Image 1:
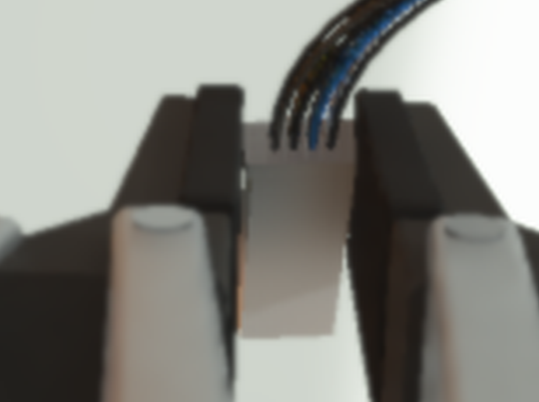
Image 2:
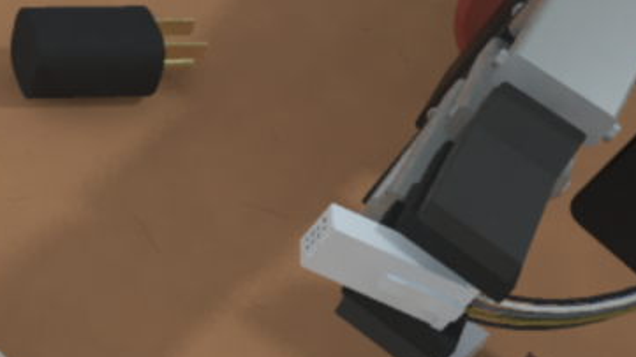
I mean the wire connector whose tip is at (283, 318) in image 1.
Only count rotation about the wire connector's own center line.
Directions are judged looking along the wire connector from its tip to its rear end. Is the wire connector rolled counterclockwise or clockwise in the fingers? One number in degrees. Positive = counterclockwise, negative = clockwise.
-7.0
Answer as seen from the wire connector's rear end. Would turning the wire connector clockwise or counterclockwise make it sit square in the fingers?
clockwise
